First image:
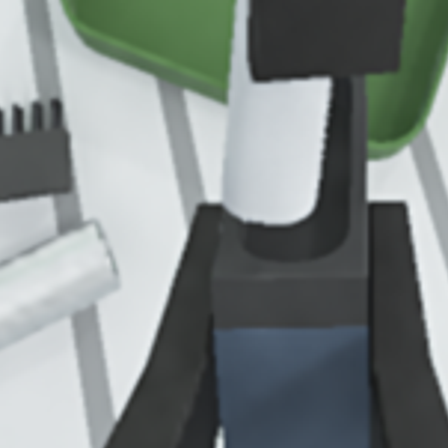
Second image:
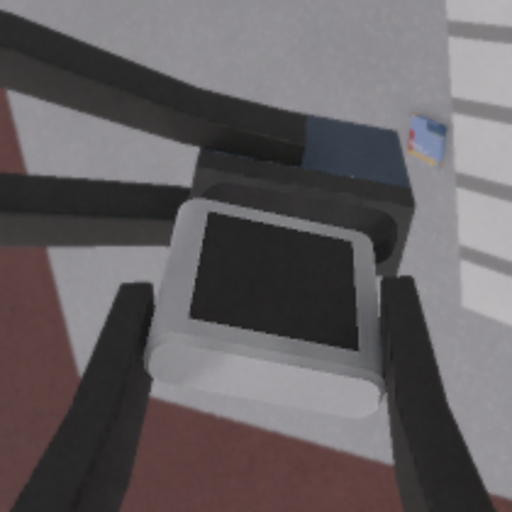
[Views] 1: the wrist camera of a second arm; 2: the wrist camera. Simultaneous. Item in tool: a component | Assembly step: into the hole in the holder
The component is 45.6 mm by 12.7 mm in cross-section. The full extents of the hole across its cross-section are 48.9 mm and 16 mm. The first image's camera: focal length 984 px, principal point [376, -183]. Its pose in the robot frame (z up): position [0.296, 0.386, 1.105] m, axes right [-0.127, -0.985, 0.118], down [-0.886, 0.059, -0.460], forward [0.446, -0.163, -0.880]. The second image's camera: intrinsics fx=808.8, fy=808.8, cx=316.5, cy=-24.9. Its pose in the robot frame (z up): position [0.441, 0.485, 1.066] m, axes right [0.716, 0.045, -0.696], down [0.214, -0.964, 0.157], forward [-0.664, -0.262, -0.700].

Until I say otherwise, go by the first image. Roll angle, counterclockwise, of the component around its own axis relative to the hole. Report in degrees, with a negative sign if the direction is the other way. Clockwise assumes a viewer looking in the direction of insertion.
-3
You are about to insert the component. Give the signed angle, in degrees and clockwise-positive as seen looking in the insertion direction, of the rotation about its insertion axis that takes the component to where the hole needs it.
-3°
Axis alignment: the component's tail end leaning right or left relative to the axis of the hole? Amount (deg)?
7° right
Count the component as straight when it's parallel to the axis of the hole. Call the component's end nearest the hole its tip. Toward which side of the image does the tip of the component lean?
Left
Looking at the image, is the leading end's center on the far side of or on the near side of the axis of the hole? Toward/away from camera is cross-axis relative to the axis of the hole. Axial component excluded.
Near side
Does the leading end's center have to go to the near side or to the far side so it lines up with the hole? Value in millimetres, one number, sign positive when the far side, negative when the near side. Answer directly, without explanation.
5.5
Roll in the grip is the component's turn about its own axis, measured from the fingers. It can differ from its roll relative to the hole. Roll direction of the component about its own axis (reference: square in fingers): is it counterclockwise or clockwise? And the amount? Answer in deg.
16° clockwise
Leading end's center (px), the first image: [283, 125]
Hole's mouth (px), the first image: [301, 148]
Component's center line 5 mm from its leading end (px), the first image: [286, 96]
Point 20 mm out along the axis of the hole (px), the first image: [297, 36]
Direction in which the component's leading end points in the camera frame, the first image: [-0.12, 0.95, 0.29]
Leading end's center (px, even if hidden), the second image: [275, 233]
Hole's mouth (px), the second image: [297, 225]
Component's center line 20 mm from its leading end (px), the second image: [270, 298]
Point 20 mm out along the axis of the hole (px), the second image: [297, 276]
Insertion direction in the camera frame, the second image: [-0.02, -0.26, 0.96]
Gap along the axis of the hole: 8.3 mm
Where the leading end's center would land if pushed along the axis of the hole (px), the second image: [276, 213]
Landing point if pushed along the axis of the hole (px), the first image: [285, 172]
